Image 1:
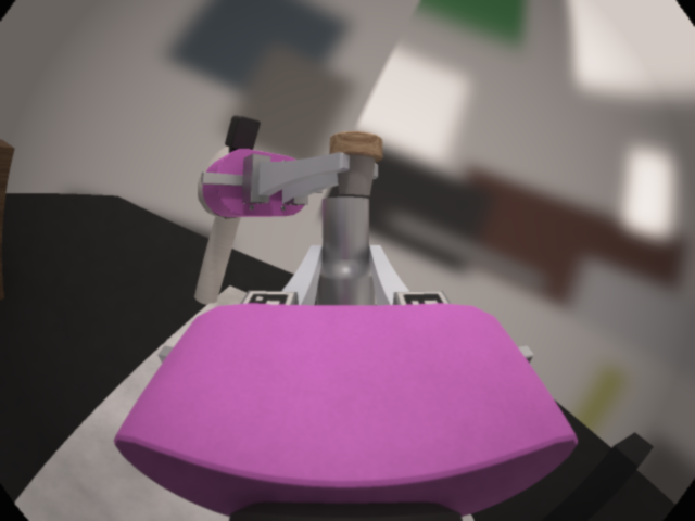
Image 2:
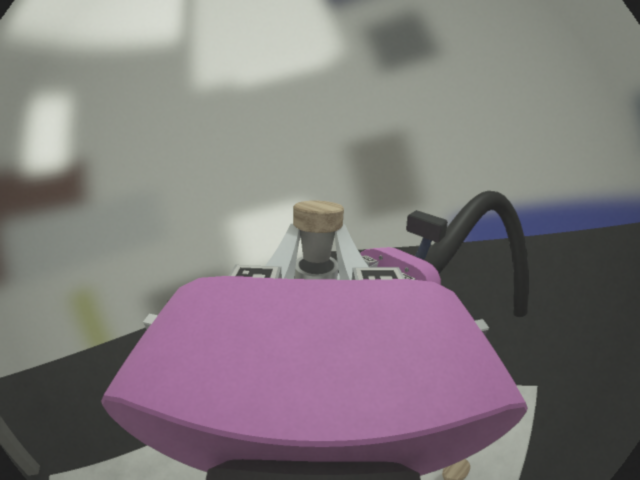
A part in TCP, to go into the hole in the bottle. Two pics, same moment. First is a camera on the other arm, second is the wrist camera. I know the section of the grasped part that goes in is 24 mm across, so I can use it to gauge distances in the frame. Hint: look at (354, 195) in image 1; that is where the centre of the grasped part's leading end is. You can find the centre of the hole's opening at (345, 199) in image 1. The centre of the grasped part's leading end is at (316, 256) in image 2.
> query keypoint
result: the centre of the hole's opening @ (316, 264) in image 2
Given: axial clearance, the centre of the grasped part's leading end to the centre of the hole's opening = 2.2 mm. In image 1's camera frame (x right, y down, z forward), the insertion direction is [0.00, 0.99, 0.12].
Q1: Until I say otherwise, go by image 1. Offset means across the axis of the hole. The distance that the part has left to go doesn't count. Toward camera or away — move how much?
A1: 4.4 mm away from the camera.

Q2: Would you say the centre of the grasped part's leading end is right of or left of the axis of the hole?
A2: right

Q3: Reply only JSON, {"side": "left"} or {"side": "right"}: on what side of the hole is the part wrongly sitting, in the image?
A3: {"side": "right"}

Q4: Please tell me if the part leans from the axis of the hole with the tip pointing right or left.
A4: left

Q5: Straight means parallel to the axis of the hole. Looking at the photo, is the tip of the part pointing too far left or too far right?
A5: It's pointing too far left.
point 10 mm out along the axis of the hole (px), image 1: (345, 184)
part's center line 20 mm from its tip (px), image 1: (355, 164)
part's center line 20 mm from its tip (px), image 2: (317, 229)
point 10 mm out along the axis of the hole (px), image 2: (316, 251)
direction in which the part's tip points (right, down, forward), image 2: [-0.04, 0.94, 0.33]
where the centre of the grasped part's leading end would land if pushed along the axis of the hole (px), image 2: (316, 259)
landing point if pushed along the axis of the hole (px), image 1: (354, 198)
